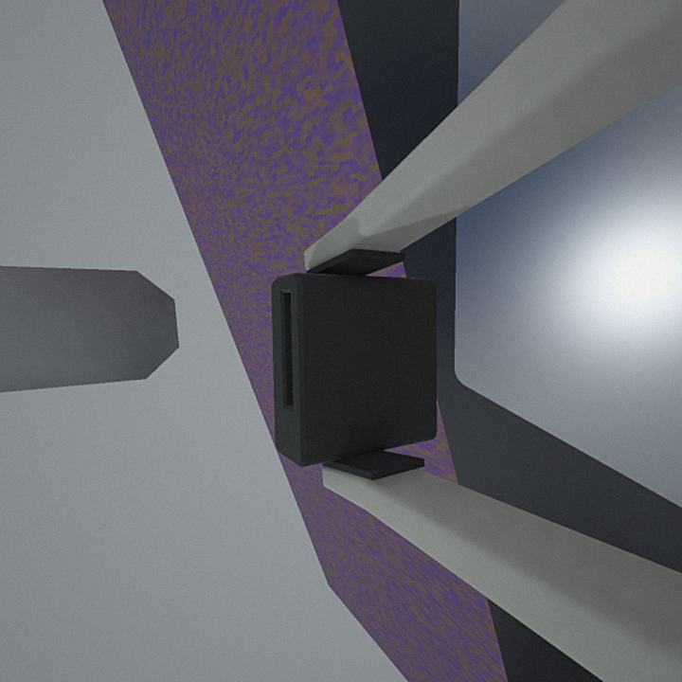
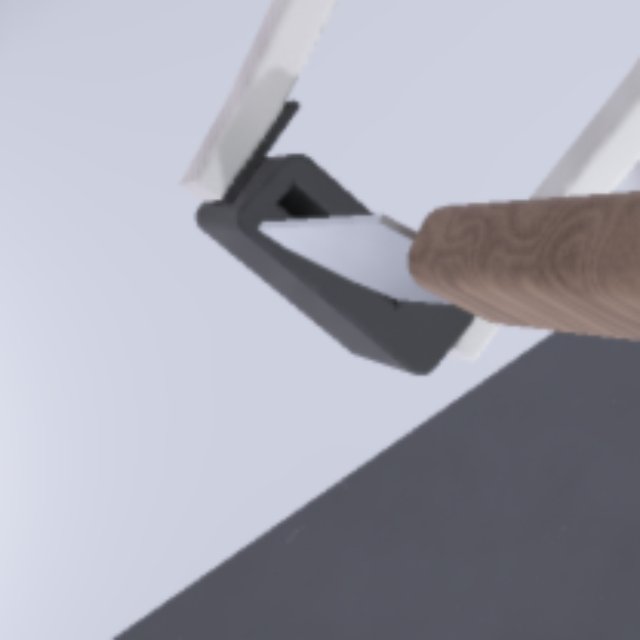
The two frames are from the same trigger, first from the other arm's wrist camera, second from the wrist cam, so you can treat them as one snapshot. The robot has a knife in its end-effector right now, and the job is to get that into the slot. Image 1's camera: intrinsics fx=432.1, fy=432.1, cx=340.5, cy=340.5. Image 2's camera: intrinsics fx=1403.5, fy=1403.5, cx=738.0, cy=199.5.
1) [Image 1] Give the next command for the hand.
Tilt the knife's tail end 2.3 degrees farther from the camera, pivoting on its tip. Twist it 13.3 degrees clockwise, as seen from its tail end. Shift the knife 0.008 m down in the image and 0.009 m closer to the camera. Then guide it straight in.
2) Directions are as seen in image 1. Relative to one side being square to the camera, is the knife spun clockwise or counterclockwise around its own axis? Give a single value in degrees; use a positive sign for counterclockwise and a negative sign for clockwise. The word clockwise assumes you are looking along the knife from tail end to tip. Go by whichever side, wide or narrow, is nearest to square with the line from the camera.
12.7
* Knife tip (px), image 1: (176, 323)
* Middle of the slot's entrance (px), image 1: (286, 350)
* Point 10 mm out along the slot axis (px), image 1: (248, 352)
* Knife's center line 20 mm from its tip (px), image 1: (81, 326)
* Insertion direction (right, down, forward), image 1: [0.86, -0.04, 0.51]
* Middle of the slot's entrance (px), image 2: (347, 245)
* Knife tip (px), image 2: (317, 261)
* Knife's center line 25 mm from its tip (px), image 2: (363, 262)
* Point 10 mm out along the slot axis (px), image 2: (361, 246)
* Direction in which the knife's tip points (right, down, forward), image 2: [-0.53, 0.03, 0.84]
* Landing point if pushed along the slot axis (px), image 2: (284, 257)
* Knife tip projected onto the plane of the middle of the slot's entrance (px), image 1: (272, 321)
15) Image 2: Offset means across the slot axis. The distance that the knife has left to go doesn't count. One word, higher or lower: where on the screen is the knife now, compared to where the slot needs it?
lower
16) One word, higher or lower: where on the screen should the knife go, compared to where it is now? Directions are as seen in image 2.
higher
